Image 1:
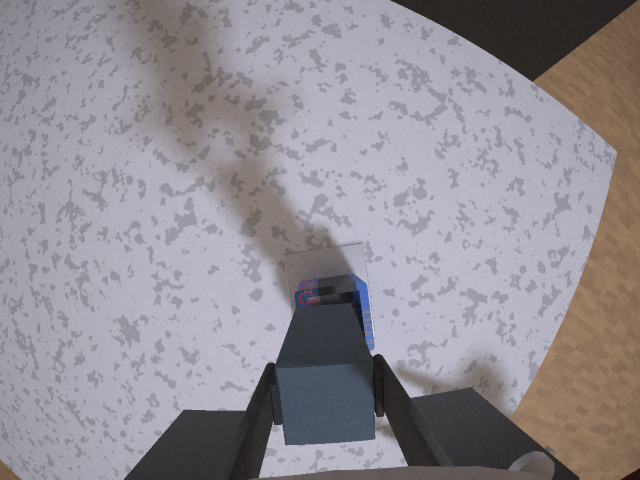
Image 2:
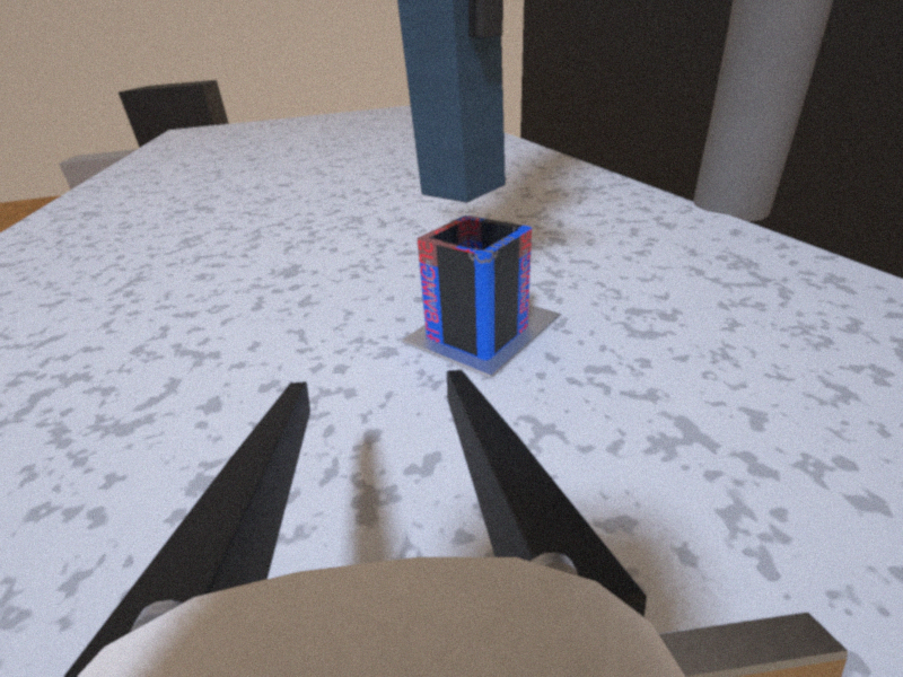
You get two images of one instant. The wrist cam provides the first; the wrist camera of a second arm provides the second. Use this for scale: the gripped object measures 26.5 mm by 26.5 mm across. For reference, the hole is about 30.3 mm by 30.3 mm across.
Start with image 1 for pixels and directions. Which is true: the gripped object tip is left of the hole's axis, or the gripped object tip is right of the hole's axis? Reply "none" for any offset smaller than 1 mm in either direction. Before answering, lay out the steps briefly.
Leading end at (325, 331), hole at (335, 321)
Gap along the axis ≈ 18.6 mm
Pushed straight in, it lands at (324, 322)
Its miss has a component of 10.3 px left
Scale that way ≈ 1.85 px/mm
Offset = 10.3 / 1.85 = 5.6 mm
Final answer: left
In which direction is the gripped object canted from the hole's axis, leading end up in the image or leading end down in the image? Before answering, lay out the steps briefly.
Leading end at (325, 331)
50 mm back along its center line: (326, 370)
If it were straight, that would be at (328, 364)
The difference has a component of 5.2 px down in the image
At about 2.63 px/mm, that's 5.2 / 2.63 = 2.0 mm
Its rear end leans asin(2.0 / 50) = 2° that way, so its leading end points up in the image
Final answer: up
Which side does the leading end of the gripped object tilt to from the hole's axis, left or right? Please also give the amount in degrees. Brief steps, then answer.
Leading end at (325, 331)
50 mm back along its center line: (326, 370)
If it were straight, that would be at (328, 364)
The difference has a component of 1.8 px left
At about 2.85 px/mm, that's 1.8 / 2.85 = 0.6 mm
Its rear end leans asin(0.6 / 50) = 1° that way, so its leading end points right
Final answer: 1 degree right
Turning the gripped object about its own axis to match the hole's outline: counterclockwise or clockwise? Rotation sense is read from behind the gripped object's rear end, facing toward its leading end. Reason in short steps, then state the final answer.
Across its leading end, its midline runs from (299, 332) to (351, 329)
Matched to the hole, that would run from (299, 334) to (351, 327)
So it's rolled about 4° clockwise
Final answer: counterclockwise
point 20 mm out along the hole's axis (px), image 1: (337, 330)
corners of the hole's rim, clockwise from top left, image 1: (303, 298), (359, 290), (366, 343), (311, 351)
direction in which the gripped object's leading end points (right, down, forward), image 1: [0.01, -0.02, 1.00]
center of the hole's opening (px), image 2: (474, 233)
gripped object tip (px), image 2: (463, 190)
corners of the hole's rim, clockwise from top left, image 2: (428, 237), (467, 218), (520, 228), (483, 250)
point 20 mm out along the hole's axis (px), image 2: (473, 189)
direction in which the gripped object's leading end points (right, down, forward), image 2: [0.10, 0.83, 0.54]
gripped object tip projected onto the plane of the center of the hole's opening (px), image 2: (465, 231)
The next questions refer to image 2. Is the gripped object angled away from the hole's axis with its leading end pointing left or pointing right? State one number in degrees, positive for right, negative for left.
+2
